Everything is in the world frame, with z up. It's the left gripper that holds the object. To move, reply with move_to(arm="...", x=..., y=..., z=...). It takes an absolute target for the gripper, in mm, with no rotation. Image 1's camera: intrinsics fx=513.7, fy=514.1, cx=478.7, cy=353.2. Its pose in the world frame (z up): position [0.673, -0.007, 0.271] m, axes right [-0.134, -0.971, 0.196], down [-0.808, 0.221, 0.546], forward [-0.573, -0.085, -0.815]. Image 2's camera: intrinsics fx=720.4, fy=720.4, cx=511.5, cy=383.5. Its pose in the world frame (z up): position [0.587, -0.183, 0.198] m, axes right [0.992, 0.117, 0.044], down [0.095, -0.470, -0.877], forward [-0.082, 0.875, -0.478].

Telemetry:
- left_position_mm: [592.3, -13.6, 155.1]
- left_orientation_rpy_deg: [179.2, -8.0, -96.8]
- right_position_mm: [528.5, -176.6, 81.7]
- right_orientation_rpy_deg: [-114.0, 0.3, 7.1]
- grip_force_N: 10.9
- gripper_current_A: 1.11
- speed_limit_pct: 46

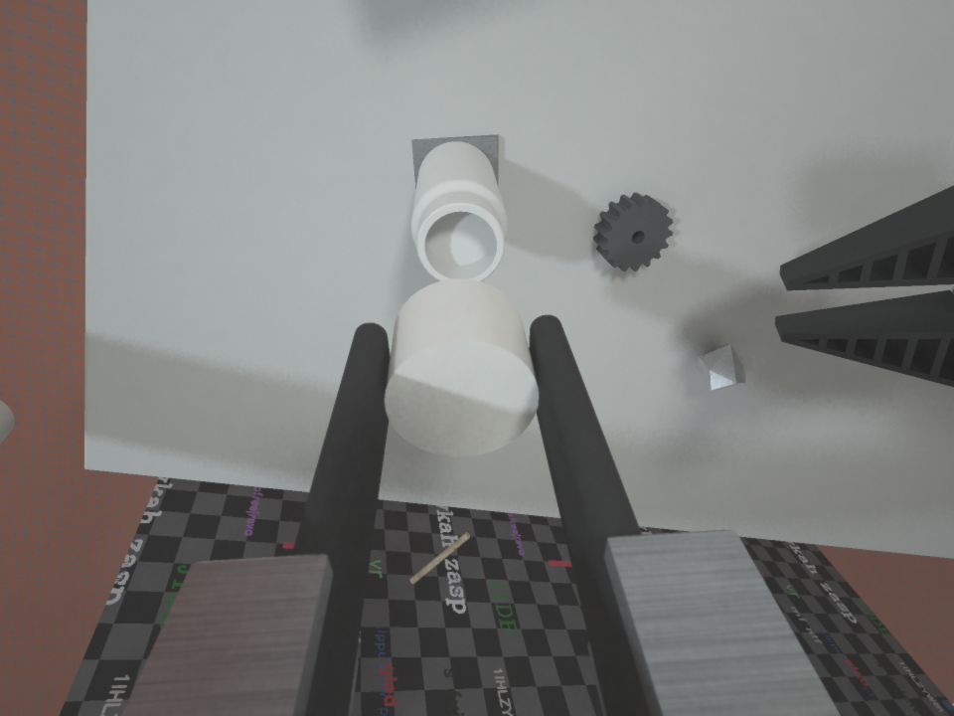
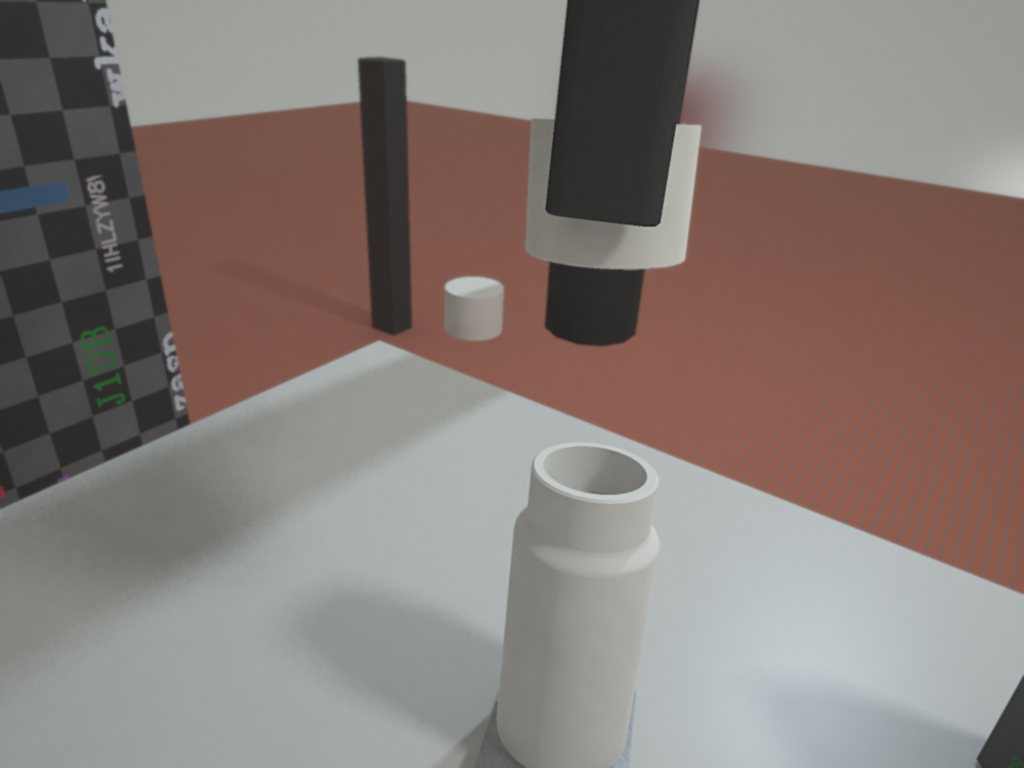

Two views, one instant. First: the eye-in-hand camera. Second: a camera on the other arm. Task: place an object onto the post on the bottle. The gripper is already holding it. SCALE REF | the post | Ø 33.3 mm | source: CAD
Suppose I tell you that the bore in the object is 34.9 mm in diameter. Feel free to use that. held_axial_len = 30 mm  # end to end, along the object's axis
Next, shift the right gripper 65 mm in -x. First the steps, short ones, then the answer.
Now at [528.5, -176.6, 81.7]
Move by [-65.0, 0.0, 0.0]
x: 528.5 - 65.0 = 463.5
y: -176.6 + 0.0 = -176.6
z: 81.7 + 0.0 = 81.7
So: move_to(arm="right", x=463.5, y=-176.6, z=81.7)
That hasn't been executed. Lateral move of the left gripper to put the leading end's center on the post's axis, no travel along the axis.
move_to(arm="left", x=596.6, y=-16.4, z=155.4)
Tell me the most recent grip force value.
10.9 N
